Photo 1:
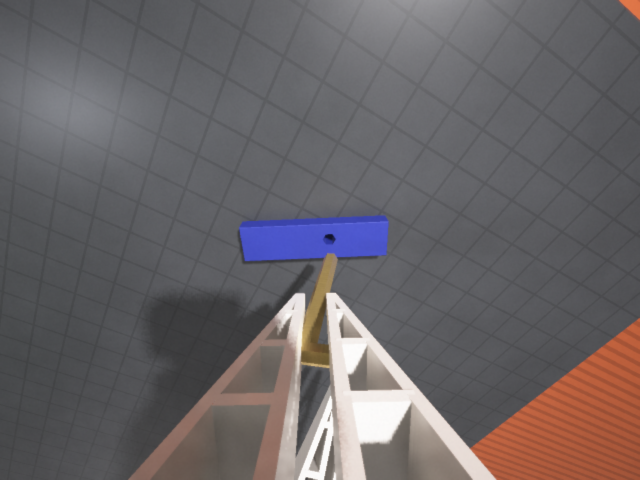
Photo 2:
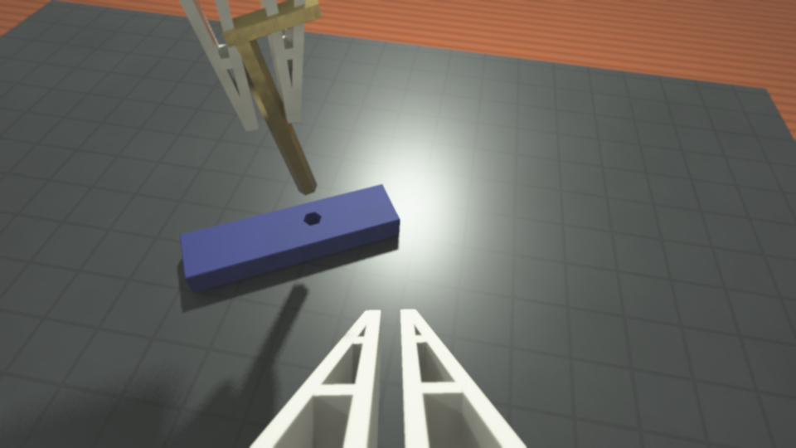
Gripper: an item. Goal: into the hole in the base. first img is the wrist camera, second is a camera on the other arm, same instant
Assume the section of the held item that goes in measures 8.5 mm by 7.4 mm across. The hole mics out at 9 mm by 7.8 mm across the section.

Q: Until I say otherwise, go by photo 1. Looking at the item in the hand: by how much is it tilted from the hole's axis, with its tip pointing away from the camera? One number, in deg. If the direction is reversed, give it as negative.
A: 1.4
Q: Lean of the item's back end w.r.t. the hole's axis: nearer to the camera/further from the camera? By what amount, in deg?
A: 1.4 deg nearer
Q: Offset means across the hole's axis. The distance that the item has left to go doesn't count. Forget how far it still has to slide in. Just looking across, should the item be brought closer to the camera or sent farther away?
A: closer
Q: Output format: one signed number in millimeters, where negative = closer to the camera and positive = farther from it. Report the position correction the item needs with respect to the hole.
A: -2
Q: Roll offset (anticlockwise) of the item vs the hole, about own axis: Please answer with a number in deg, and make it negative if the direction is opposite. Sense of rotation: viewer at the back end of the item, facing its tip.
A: -1.5
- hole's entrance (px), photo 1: [329, 239]
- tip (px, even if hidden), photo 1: [330, 258]
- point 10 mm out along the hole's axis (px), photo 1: [329, 246]
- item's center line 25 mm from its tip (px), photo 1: [324, 280]
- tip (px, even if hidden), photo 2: [308, 188]
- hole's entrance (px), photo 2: [312, 218]
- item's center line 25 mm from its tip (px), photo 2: [289, 147]
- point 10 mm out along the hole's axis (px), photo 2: [310, 204]
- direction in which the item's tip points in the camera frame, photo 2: [0.14, 0.59, 0.79]
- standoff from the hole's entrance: 0.022 m
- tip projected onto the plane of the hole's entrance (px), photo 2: [313, 221]
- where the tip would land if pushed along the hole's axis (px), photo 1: [329, 242]
